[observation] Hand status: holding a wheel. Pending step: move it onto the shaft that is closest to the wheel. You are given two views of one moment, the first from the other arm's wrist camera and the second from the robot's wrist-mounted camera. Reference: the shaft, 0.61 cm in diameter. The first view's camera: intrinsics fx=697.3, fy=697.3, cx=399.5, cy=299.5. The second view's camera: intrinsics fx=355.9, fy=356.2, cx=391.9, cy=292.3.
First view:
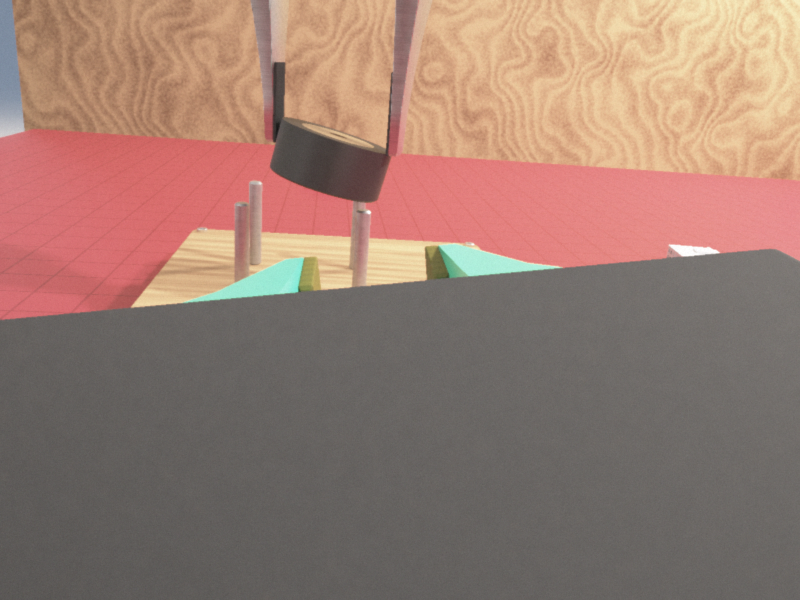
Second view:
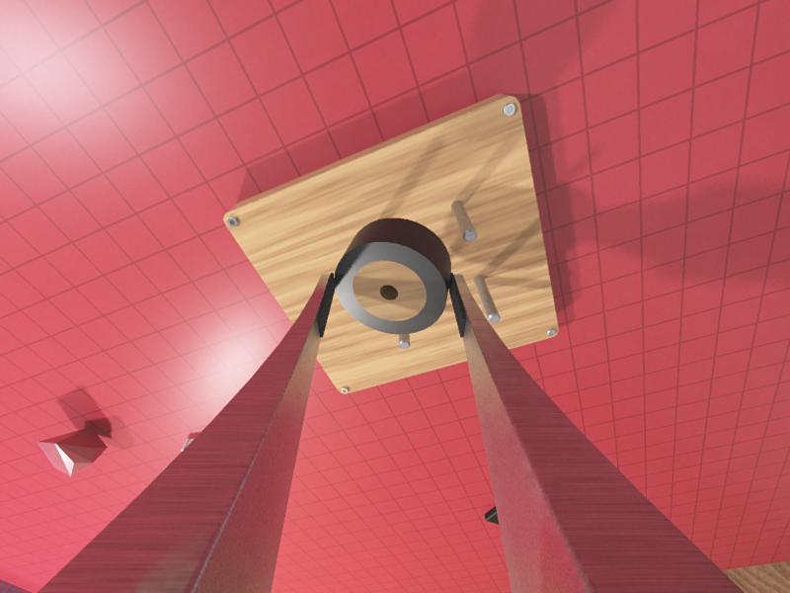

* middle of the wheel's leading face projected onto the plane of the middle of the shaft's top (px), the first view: (323, 209)
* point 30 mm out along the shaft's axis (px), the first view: (368, 134)
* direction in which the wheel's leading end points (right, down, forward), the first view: [-0.31, 0.91, 0.28]
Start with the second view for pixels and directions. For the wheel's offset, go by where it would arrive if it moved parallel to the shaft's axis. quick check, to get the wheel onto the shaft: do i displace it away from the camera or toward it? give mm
away from the camera, 9.8 mm
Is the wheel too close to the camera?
Yes.
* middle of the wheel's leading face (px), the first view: (324, 184)
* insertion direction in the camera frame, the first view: [-0.08, 0.94, 0.33]
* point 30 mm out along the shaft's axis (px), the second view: (364, 308)
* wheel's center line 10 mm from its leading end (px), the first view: (331, 159)
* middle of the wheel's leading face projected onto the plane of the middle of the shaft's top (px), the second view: (398, 253)
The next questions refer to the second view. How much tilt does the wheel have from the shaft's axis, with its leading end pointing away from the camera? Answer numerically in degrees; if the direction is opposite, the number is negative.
-6
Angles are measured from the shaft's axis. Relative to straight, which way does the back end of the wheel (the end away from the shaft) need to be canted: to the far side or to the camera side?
Camera side
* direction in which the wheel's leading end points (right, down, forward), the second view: [0.21, -0.61, 0.76]
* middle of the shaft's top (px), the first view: (363, 210)
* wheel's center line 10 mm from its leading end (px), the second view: (394, 278)
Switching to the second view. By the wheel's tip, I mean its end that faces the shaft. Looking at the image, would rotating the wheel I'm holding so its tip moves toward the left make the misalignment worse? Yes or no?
No
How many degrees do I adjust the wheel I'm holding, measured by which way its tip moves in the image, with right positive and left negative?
-12°
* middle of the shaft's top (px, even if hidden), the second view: (368, 271)
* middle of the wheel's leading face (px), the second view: (399, 264)
